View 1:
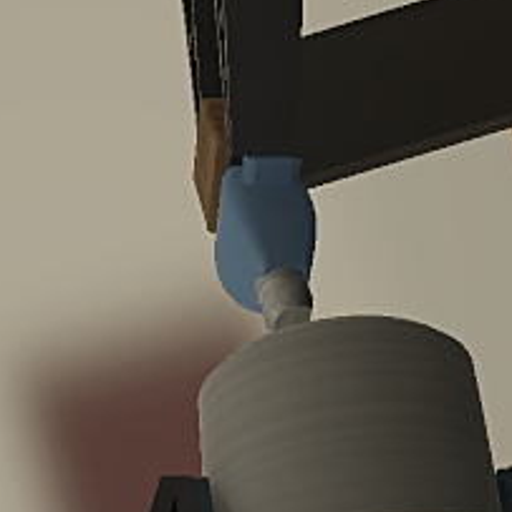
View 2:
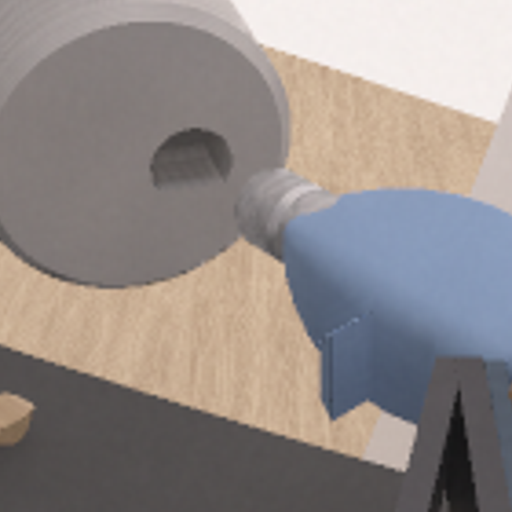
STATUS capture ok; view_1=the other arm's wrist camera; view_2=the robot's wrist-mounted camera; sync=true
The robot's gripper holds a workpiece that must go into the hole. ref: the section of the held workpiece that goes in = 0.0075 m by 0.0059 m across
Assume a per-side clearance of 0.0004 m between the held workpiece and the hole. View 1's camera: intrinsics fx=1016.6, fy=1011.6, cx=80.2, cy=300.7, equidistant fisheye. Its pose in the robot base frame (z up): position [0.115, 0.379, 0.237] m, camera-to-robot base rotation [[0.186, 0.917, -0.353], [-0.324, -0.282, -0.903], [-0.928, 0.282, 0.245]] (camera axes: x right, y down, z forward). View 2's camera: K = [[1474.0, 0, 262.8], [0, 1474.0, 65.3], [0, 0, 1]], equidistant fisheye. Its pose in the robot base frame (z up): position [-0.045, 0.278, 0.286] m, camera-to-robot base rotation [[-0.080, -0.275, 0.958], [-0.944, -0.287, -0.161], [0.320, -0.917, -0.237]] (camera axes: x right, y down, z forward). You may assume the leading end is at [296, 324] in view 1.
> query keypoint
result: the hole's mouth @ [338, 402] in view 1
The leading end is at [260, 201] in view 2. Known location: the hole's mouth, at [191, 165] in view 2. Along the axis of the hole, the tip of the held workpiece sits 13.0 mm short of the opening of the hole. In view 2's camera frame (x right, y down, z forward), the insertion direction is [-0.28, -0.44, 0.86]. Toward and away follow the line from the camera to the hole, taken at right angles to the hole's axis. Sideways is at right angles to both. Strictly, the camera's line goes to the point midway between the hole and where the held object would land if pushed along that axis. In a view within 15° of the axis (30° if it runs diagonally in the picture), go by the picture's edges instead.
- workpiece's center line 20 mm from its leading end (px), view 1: [266, 245]
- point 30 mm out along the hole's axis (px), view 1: [309, 205]
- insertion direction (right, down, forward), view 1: [0.00, 0.84, -0.54]
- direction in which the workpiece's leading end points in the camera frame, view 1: [0.04, 0.56, -0.83]
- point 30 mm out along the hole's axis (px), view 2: [279, 347]
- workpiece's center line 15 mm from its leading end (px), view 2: [375, 269]
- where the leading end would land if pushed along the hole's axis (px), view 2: [223, 132]
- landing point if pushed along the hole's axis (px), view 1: [307, 415]
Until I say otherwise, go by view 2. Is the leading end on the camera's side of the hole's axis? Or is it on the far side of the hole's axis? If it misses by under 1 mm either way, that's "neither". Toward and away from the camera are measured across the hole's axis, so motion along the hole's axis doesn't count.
camera's side
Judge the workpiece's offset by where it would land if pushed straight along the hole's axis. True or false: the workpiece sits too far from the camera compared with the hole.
False
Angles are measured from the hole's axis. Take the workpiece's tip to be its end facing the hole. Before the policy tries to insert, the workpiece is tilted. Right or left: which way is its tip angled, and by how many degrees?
Left, 22 degrees
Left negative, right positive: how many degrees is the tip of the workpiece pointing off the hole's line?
-22°
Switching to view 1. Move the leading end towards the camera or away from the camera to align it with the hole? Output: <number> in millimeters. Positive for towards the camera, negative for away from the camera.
2.3
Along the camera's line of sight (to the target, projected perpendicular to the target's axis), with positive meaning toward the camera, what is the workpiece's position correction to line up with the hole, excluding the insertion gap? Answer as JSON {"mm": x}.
{"mm": 2.3}
